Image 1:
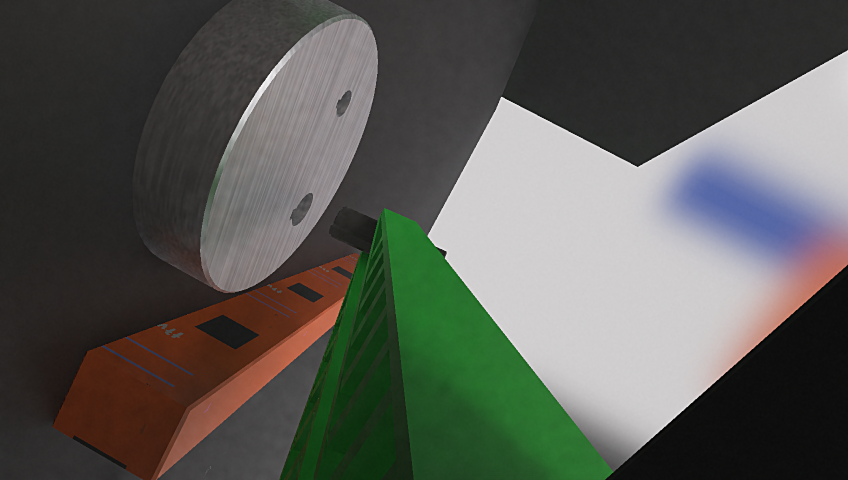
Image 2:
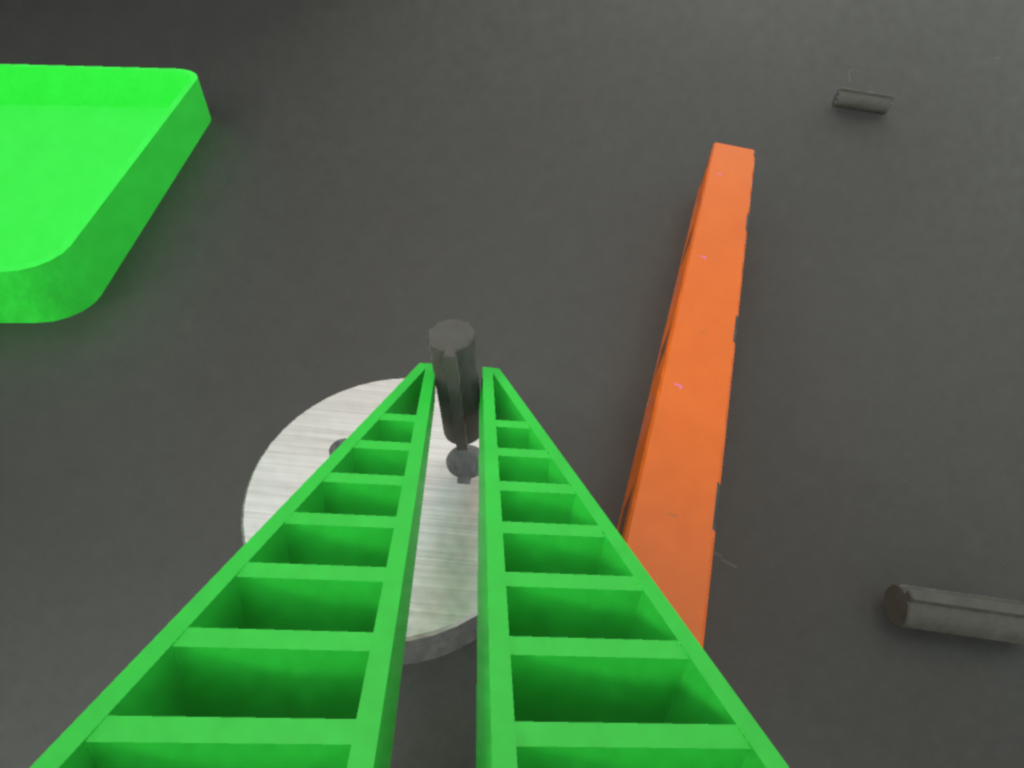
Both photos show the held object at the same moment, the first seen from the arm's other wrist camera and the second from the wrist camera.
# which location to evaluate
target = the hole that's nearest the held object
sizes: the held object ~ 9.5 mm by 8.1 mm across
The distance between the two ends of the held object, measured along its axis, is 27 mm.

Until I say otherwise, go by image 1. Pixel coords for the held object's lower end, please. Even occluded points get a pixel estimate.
(338, 221)

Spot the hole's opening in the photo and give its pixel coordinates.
(302, 209)

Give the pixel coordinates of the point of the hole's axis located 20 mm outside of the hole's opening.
(376, 249)

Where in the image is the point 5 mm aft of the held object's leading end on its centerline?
(357, 230)

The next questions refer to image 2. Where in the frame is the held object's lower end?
(463, 430)

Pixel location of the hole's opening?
(466, 461)

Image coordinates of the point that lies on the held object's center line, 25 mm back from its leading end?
(452, 341)

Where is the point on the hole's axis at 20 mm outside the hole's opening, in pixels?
(466, 400)

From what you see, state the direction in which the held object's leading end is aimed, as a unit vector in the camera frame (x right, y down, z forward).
[0.02, 0.68, 0.74]

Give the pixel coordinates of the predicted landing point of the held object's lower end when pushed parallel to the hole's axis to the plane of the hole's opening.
(463, 454)

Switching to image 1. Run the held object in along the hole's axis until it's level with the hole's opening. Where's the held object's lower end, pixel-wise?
(307, 204)

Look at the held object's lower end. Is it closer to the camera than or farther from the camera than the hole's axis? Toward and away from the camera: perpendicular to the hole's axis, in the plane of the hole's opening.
farther

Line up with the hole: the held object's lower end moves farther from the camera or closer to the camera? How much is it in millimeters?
closer, 1.2 mm

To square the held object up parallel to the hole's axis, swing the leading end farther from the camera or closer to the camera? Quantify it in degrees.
closer, 2°

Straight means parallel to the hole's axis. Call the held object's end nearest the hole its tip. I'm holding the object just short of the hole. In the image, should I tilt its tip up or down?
Up

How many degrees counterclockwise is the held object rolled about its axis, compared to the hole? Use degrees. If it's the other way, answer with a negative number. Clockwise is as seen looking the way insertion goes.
+5

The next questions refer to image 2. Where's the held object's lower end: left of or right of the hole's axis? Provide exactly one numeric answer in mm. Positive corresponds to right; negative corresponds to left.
-0.7

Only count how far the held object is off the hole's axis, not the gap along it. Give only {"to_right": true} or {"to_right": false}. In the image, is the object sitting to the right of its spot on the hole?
{"to_right": false}

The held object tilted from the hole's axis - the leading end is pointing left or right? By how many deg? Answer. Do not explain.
right, 4°

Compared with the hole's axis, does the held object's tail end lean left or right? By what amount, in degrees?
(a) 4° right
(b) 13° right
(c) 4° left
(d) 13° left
c
